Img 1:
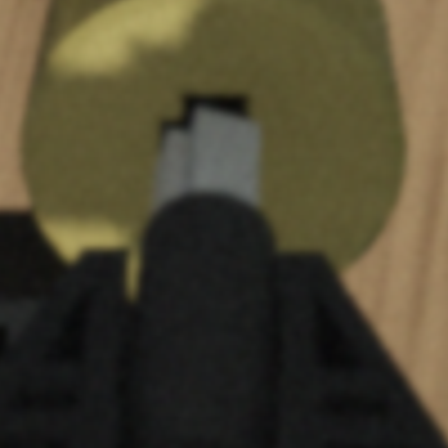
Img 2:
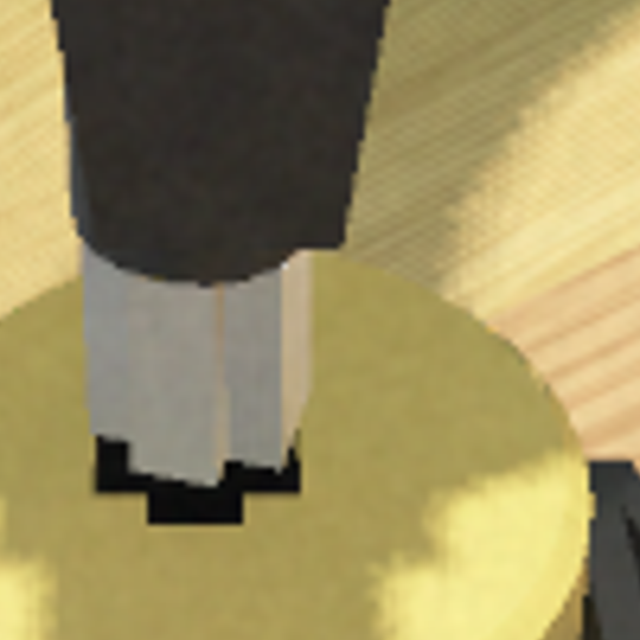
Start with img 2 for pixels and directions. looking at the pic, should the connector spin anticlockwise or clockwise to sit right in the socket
anticlockwise
